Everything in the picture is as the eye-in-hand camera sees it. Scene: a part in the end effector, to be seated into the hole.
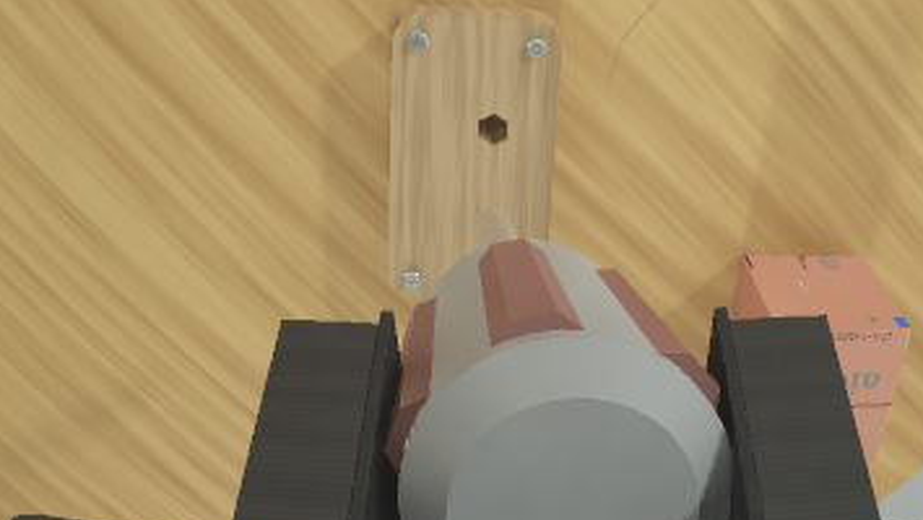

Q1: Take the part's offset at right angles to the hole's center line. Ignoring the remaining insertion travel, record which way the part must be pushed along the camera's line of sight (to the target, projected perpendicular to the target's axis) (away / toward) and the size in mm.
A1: Toward, 3.0 mm
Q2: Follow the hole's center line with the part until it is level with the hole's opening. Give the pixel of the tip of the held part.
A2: (492, 143)
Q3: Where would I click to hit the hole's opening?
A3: (492, 130)
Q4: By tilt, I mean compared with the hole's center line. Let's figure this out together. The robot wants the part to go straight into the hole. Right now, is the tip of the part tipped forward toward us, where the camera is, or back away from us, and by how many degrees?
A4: Back away from us, 18 degrees.
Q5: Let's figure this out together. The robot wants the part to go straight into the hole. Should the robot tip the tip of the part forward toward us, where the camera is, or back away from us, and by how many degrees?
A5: Forward toward us, 18 degrees.
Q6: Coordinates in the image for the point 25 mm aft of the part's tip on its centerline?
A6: (497, 247)
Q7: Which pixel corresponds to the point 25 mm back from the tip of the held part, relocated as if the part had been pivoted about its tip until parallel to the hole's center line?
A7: (491, 292)
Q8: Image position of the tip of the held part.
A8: (491, 224)
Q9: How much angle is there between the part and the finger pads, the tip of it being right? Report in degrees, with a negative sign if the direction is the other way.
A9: -5
